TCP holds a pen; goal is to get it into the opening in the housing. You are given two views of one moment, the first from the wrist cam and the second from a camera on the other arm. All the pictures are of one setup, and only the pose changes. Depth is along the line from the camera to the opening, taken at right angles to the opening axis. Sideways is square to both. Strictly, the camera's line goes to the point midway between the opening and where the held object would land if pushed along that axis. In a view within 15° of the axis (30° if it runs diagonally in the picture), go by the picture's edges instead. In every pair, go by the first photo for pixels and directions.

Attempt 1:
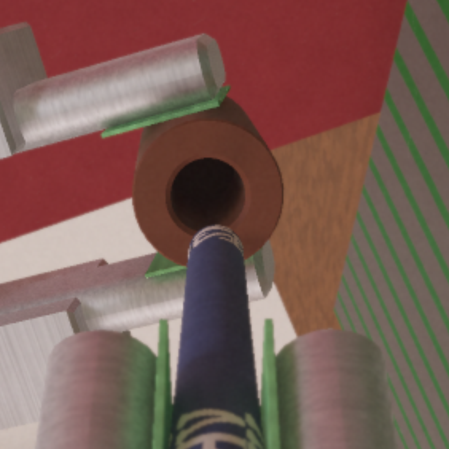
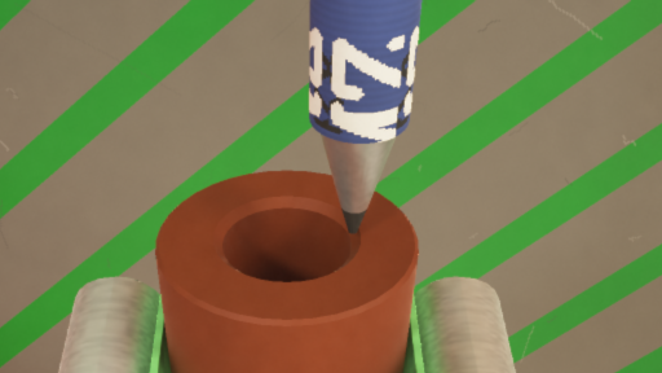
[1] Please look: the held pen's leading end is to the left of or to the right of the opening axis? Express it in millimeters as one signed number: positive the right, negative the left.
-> 1.3
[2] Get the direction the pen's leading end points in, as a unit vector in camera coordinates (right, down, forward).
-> [0.00, -0.36, 0.93]
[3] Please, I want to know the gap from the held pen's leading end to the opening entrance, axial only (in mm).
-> 0.9 mm

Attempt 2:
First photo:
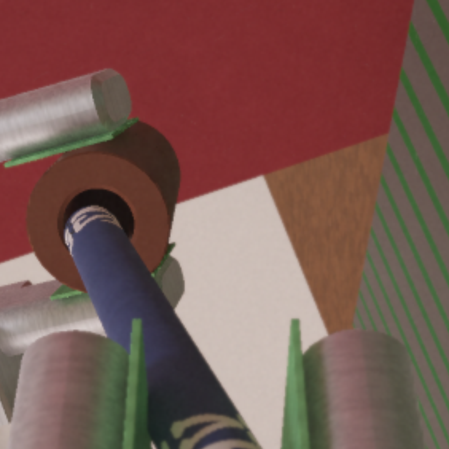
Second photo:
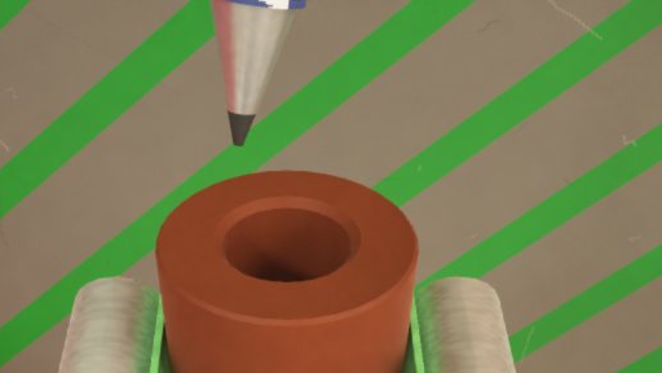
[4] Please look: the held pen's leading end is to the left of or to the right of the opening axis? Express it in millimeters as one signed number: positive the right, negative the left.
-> -1.5
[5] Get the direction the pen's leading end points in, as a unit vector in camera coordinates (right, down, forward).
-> [-0.25, -0.40, 0.88]
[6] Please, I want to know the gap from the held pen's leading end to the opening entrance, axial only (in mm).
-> 10.3 mm

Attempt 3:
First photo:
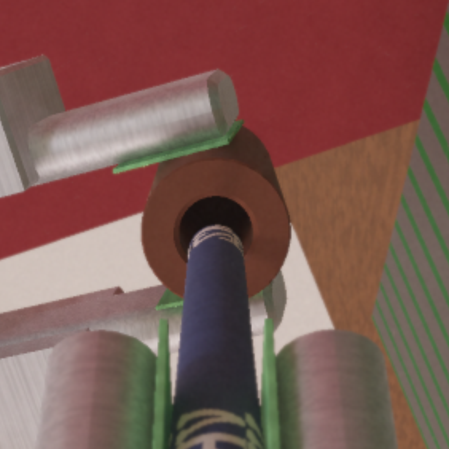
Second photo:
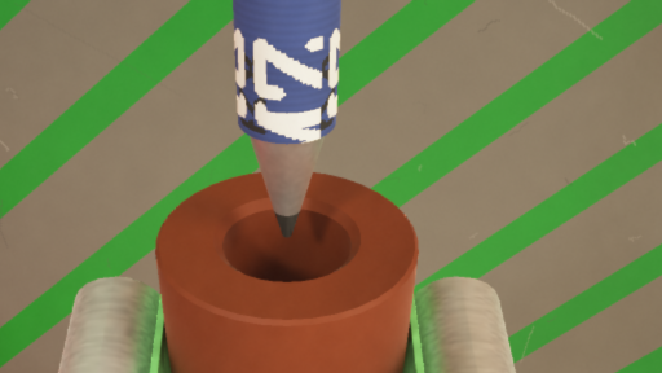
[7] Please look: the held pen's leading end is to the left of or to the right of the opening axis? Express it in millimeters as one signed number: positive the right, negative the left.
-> 0.0
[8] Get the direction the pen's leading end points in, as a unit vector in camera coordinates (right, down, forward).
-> [0.00, -0.36, 0.93]
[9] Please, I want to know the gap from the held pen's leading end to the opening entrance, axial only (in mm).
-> 0.2 mm

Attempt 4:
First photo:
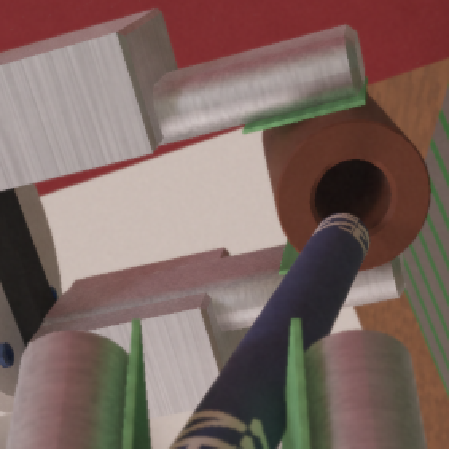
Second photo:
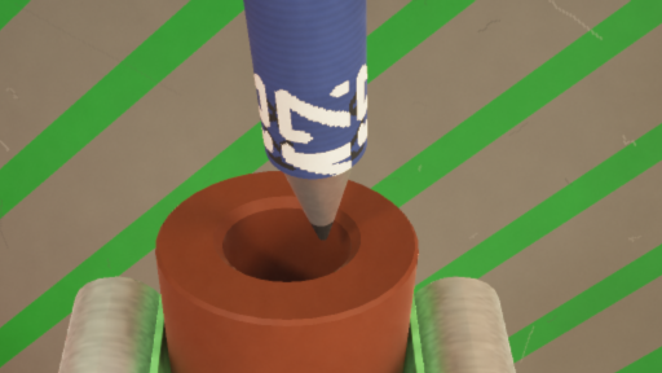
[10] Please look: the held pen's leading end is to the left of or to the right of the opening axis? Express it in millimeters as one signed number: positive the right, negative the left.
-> -1.7
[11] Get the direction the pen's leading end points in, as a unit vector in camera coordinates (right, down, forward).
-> [0.26, -0.39, 0.89]
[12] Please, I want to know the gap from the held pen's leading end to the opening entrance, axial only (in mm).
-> 0.6 mm

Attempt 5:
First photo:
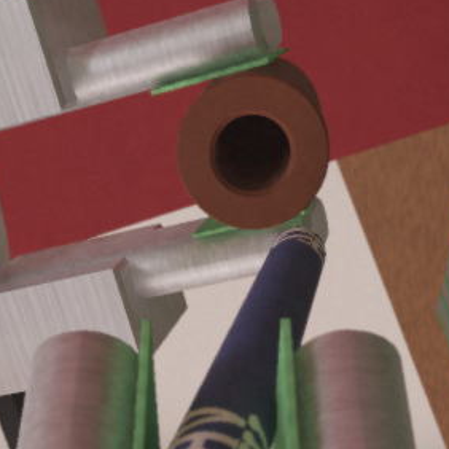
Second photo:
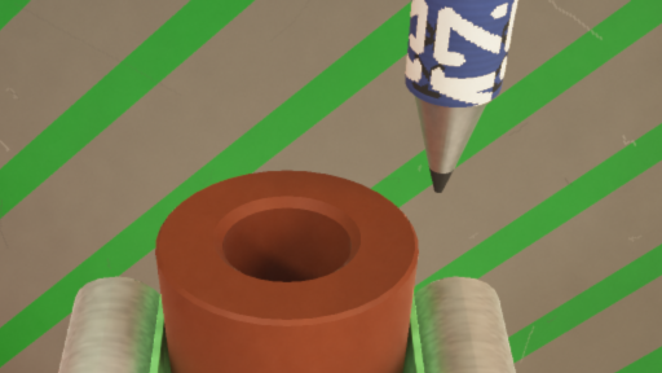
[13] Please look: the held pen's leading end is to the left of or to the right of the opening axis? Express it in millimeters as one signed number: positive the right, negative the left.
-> 9.4
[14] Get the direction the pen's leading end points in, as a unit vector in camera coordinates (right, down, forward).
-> [0.17, -0.36, 0.92]
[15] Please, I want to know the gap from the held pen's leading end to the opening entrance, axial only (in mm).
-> 1.9 mm

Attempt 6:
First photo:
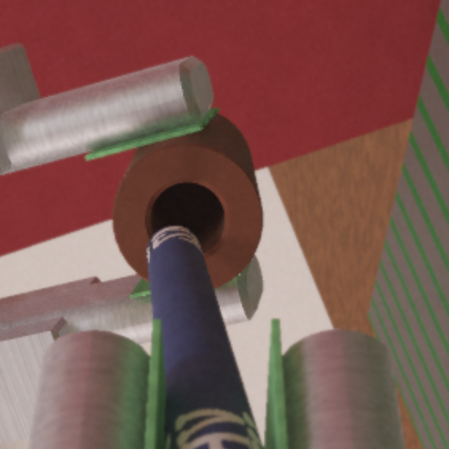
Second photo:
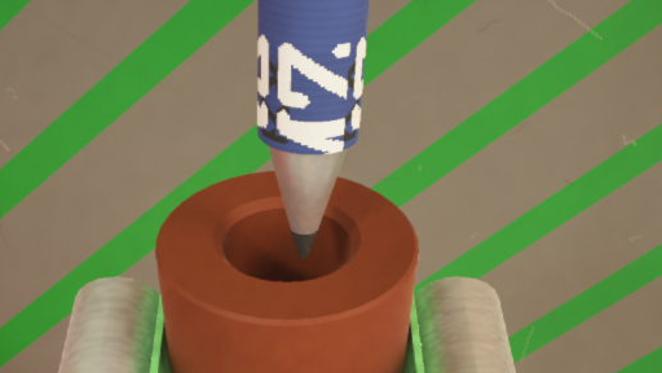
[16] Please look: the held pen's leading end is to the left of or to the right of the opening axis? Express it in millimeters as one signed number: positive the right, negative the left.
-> -3.0
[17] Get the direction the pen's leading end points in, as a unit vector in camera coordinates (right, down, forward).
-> [-0.09, -0.36, 0.93]
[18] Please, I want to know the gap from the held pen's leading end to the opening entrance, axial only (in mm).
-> 0.2 mm
